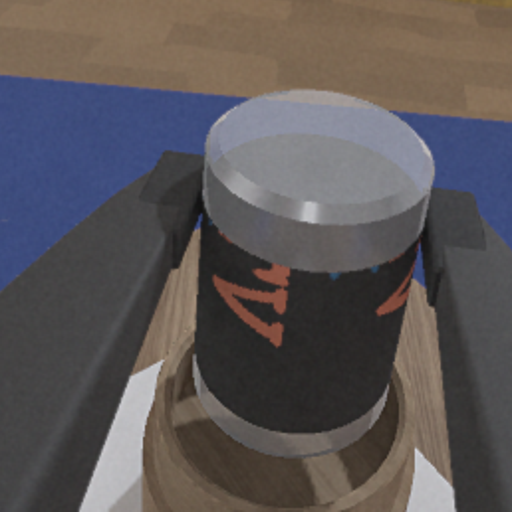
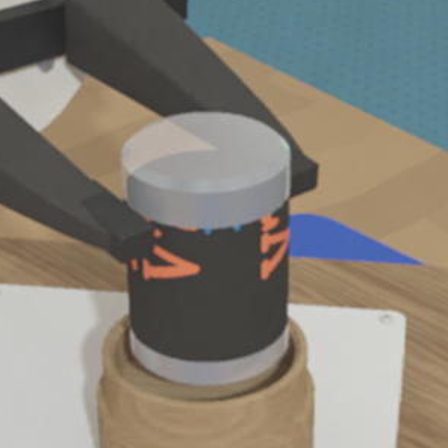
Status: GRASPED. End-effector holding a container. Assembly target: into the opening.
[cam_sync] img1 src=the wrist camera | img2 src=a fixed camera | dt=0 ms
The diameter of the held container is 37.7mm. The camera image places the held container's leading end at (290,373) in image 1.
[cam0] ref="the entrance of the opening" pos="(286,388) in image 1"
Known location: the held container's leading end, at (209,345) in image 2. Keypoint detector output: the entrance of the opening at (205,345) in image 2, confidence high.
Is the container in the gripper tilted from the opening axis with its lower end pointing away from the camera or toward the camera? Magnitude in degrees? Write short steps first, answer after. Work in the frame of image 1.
If it were straight, the container would be seen about 41° from end-on
It's seen about 41° from end-on
Its tail end leans 41 - 41 = 0°
Answer: 0°
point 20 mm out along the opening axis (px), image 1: (296,311)
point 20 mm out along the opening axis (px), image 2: (203,275)
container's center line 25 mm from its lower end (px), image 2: (207,256)
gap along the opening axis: 1.4 mm
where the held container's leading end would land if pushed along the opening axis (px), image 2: (209,350)
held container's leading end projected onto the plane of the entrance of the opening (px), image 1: (289,378)
